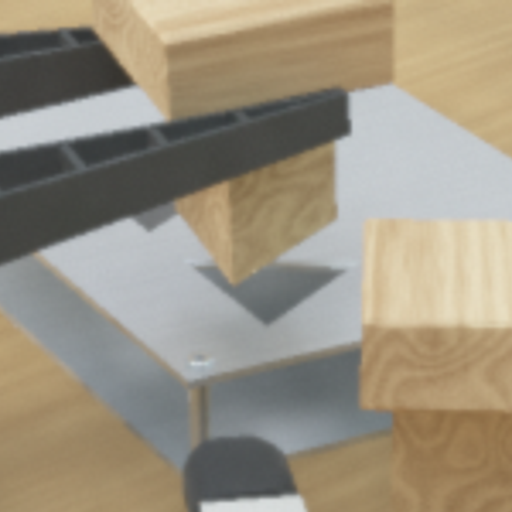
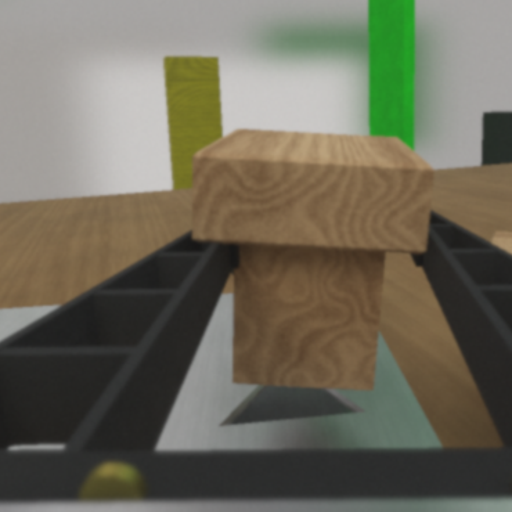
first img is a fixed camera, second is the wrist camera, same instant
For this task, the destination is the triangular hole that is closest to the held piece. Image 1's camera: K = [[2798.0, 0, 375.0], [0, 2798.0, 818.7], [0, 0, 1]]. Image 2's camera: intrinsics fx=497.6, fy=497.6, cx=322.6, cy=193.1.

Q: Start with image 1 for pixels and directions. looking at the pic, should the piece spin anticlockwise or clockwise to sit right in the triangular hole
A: anticlockwise
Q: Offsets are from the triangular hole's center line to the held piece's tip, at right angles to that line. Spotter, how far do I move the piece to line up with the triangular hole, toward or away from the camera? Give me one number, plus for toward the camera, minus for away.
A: -6.8 mm
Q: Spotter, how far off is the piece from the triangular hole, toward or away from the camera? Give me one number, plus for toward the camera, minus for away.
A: +6.8 mm
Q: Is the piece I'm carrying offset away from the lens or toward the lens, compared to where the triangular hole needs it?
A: It's offset toward the lens.
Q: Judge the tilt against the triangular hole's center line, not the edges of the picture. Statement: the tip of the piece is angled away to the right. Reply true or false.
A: true
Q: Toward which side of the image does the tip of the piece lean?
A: Right
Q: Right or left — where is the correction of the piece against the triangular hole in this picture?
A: Right
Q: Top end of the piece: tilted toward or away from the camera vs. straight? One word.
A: toward
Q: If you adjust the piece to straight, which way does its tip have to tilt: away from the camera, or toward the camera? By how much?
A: Toward the camera, 5 degrees
